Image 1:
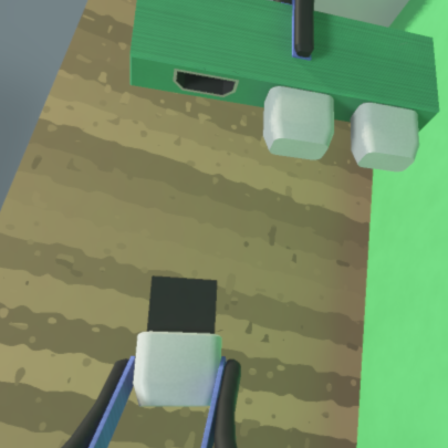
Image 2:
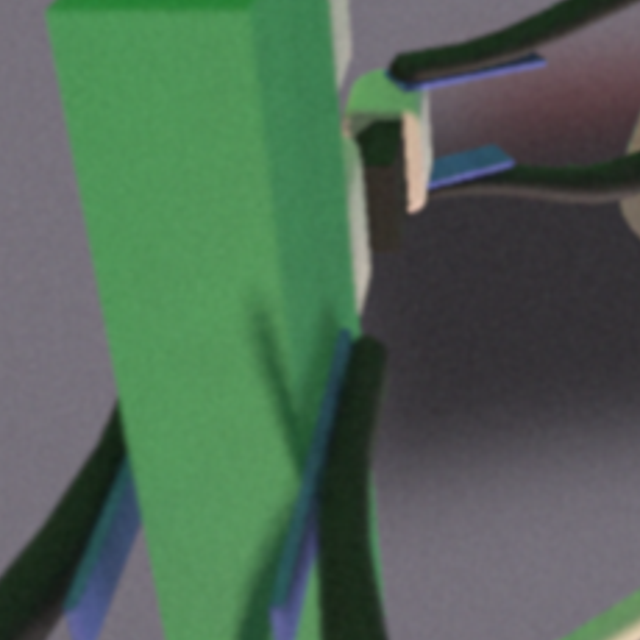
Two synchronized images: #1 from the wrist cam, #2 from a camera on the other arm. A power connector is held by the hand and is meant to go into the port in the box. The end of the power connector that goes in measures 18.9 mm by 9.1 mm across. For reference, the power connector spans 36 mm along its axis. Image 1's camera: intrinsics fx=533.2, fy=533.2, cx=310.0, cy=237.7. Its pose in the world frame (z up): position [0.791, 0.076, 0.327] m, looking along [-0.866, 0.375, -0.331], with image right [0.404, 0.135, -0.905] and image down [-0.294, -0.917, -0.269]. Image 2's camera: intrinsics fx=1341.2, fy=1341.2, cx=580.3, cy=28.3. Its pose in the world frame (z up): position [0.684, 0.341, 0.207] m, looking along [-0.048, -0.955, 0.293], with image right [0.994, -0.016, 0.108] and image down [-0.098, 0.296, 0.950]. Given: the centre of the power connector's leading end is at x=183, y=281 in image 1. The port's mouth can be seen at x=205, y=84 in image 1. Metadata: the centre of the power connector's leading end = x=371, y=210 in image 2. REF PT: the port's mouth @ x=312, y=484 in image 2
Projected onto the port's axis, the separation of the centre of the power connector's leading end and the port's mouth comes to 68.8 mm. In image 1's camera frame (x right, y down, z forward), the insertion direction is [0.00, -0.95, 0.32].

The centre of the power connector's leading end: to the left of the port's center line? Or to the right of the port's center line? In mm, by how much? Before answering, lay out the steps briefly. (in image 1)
Leading end at x=183, y=281, port at x=205, y=84
Gap along the axis ≈ 68.8 mm
Pushed straight in, it lands at x=198, y=86
Its miss has a component of 6.1 px to the left
Scale that way ≈ 3.0 px/mm
Offset = 6.1 / 3.0 = 2.0 mm
Answer: 2.0 mm left
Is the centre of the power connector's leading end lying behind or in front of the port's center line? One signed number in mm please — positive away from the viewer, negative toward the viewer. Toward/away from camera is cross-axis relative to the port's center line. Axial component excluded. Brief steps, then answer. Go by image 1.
Image 1: leading end at x=183, y=281, port at x=205, y=84
Image 2: leading end at x=371, y=210, port at x=312, y=484
Let g be the gap along the axis, d the offset away from image 1's camera, and s the offset to the right in image 1
s ≈ -2.0 mm
In image 1 it looks 57.9 mm out along the axis: 0.83 g + 0.56 d = 57.9
In image 2 it looks -1.3 mm across the axis (right is positive): -0.98 d - 0.19 s = -1.3
Solving: g = 68.6 mm, d = 1.7 mm
Answer: +1.7
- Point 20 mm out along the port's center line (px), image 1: x=201, y=136
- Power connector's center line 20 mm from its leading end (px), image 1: x=179, y=348
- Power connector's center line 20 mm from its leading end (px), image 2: x=385, y=152
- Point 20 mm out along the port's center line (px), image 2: x=336, y=383
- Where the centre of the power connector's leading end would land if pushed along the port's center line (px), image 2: x=300, y=494
